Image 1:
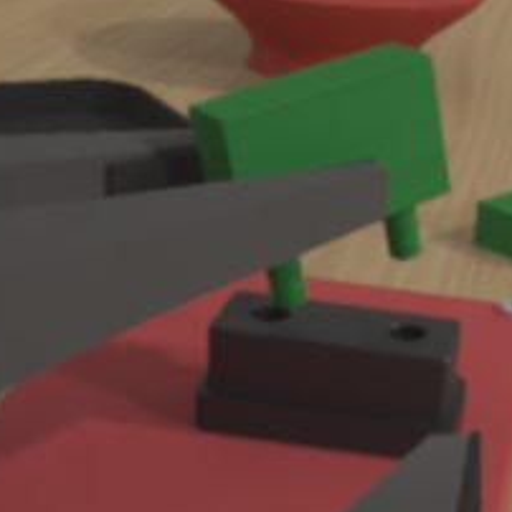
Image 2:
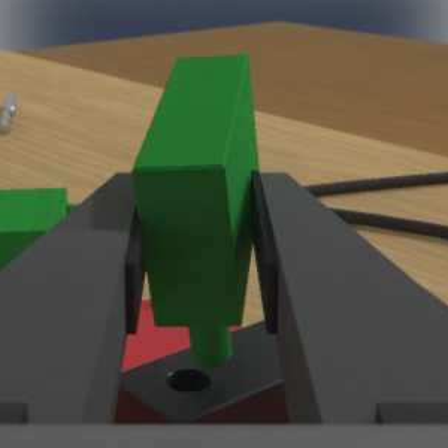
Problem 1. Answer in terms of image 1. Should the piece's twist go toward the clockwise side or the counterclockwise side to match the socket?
clockwise

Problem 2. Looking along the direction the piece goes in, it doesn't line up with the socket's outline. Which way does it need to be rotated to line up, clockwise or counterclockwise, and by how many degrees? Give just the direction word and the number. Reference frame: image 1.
clockwise 44

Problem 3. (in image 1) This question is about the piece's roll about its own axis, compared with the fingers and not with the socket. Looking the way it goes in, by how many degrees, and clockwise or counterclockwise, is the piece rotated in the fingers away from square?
It's rotated 7° clockwise away from square.

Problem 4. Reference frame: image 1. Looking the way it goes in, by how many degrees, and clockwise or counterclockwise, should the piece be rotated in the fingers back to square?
It should be rotated 7° counterclockwise back to square.

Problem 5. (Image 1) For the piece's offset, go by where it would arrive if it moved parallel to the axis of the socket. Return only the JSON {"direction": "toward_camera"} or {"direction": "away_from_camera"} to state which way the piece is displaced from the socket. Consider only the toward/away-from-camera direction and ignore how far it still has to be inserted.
{"direction": "away_from_camera"}

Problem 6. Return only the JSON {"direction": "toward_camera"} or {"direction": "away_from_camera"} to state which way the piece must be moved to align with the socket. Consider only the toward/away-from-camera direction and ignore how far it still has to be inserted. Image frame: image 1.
{"direction": "toward_camera"}

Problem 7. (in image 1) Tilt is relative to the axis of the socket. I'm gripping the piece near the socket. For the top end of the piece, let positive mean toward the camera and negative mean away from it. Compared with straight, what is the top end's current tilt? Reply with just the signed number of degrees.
3

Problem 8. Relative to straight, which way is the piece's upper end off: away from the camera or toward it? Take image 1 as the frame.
Its upper end is off toward the camera.

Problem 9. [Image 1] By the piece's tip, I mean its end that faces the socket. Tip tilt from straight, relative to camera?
3° away from the camera.

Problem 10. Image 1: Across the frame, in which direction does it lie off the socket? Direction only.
right

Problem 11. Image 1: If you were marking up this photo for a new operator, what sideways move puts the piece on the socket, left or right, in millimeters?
Left, 1.4 mm

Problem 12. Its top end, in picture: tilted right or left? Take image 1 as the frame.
left

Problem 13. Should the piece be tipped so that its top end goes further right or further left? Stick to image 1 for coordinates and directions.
right

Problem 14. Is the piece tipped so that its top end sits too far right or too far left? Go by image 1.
left
